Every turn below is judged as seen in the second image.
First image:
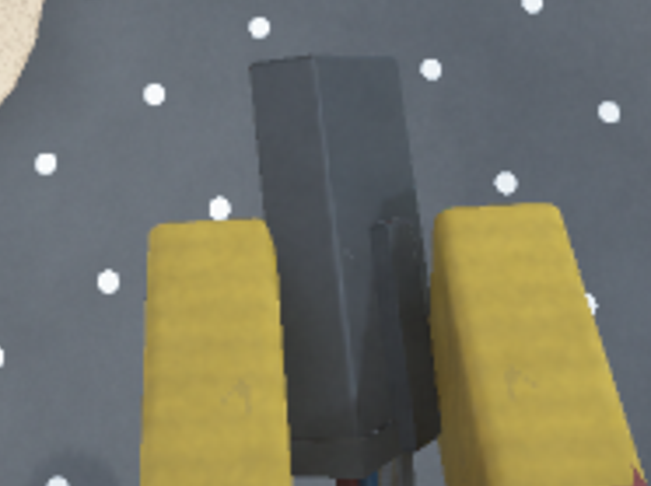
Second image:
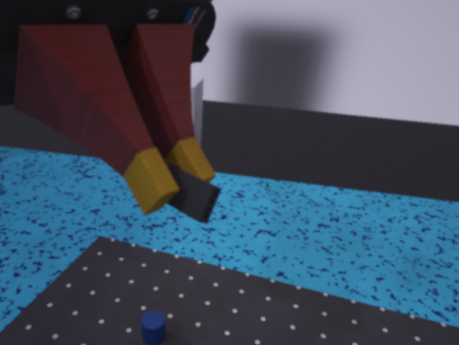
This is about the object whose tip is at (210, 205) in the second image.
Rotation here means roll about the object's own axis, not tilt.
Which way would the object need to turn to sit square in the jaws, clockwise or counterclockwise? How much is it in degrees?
29.4° counterclockwise
